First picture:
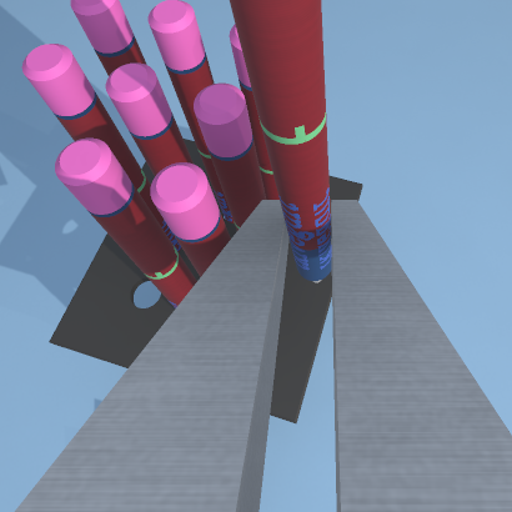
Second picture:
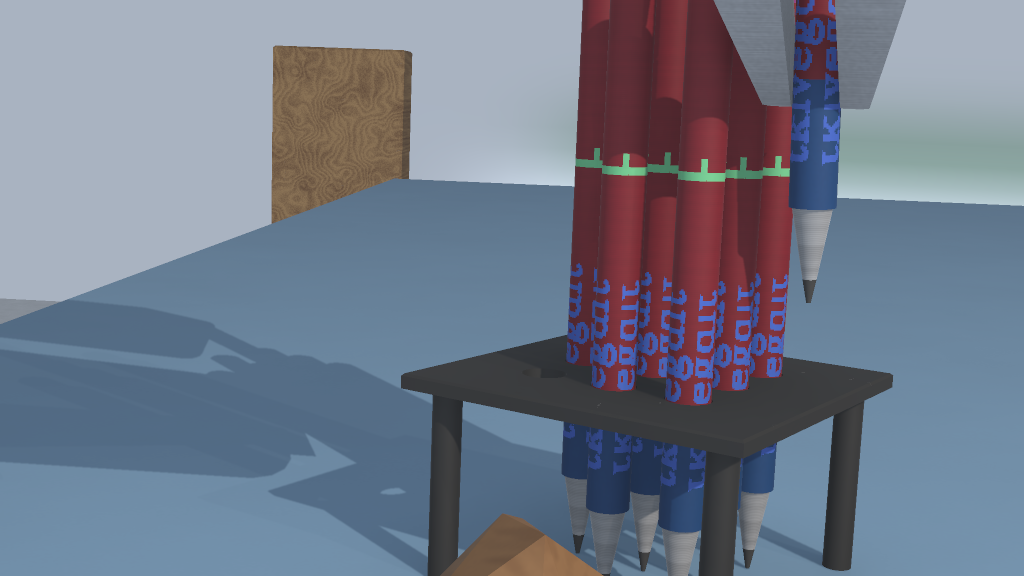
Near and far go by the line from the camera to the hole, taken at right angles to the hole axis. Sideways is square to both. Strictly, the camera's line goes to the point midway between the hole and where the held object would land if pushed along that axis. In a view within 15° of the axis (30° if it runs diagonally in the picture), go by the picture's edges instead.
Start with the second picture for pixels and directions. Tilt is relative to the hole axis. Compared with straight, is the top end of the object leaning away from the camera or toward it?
Toward

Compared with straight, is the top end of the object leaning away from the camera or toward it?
Toward

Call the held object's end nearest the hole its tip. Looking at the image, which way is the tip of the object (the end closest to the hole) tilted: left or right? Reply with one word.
right

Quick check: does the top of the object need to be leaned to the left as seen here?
No.

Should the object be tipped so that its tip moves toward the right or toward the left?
Its tip should move toward the left.

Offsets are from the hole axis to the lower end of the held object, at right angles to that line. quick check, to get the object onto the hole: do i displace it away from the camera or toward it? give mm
away from the camera, 10.7 mm

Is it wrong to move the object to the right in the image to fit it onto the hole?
Yes

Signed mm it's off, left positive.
-40.9 mm

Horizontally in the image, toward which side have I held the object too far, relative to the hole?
The right.
